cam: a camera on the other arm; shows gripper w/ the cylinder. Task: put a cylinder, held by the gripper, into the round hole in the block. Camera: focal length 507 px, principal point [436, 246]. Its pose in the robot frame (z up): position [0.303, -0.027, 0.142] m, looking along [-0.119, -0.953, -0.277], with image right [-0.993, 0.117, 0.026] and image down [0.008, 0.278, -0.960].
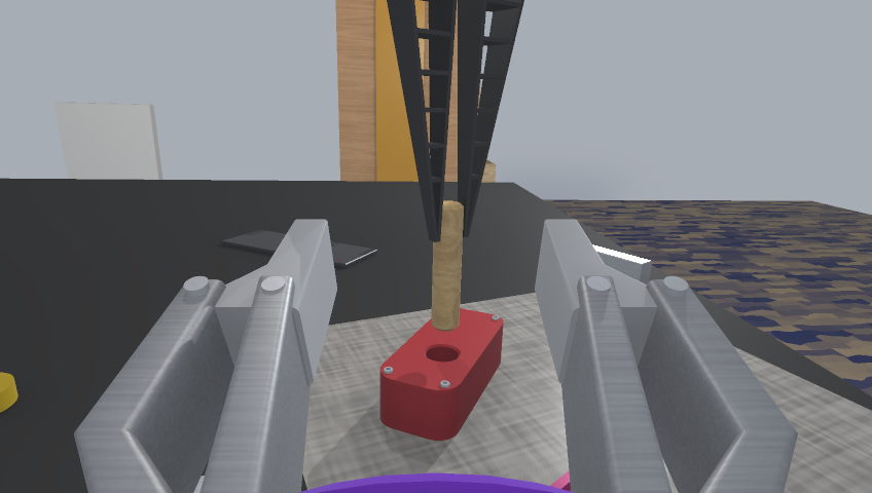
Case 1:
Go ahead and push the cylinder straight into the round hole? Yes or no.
Yes. It's lined up and straight, so push it straight in.

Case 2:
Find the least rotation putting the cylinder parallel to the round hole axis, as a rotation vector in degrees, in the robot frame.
[0, 0, 0]

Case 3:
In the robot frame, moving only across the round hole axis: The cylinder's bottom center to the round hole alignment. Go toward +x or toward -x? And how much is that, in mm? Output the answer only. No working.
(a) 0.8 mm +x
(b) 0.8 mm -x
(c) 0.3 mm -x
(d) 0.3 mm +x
a

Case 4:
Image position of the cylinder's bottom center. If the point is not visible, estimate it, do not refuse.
[445, 327]

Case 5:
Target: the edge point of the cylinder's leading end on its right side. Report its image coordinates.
[455, 327]

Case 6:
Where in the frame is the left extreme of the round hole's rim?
[425, 351]

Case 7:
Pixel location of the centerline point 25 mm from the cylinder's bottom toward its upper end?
[446, 277]

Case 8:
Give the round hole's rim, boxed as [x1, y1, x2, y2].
[425, 344, 458, 360]

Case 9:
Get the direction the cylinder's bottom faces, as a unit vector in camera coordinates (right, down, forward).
[-0.03, 0.96, 0.28]

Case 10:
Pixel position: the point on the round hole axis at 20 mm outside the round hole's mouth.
[443, 314]

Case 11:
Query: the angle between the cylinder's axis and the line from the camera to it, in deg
65

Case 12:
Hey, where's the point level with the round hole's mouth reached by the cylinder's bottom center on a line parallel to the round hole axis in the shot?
[444, 353]
